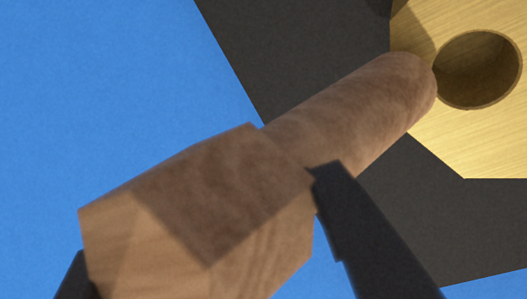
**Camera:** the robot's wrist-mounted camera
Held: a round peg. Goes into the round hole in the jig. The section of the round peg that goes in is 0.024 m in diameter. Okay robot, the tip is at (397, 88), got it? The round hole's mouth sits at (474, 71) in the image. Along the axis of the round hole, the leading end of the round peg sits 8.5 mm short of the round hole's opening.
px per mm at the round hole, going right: 3.7
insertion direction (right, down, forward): [0.36, -0.48, 0.80]
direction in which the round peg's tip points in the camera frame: [0.66, -0.41, 0.63]
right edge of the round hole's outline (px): (519, 63)
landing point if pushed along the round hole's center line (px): (398, 80)
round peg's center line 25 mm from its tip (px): (363, 113)
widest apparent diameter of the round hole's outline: 90 px
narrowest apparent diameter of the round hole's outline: 73 px
